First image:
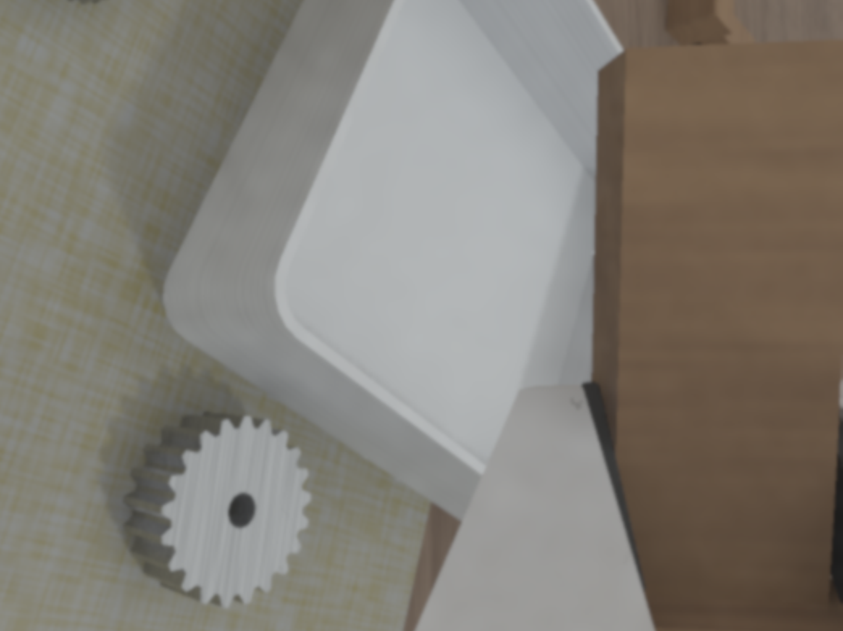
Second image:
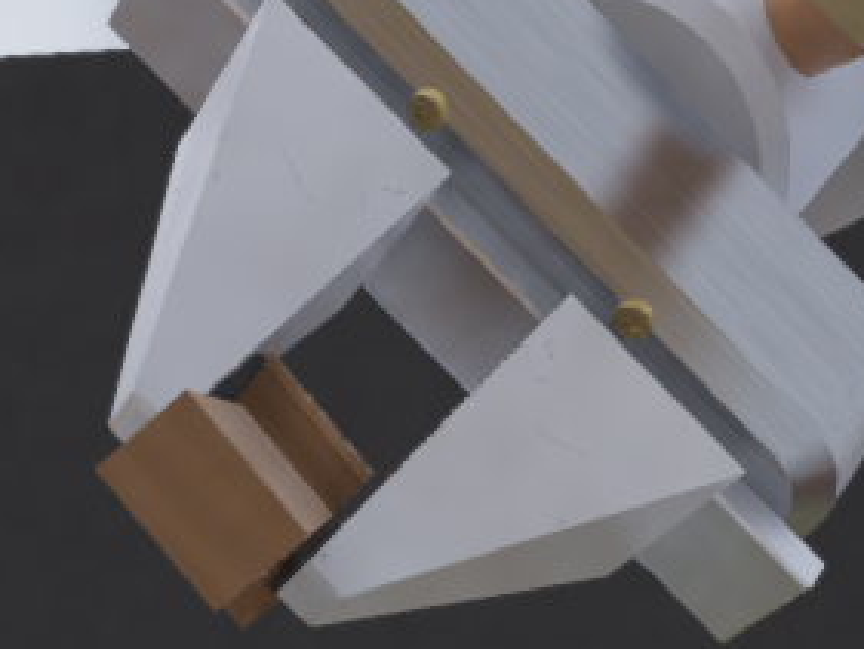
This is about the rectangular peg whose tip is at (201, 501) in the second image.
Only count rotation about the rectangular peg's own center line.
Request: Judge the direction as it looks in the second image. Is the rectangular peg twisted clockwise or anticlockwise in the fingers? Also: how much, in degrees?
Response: 5° clockwise

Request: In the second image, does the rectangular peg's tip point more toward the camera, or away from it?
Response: Toward

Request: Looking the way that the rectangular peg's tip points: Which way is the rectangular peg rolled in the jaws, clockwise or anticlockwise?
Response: Anticlockwise
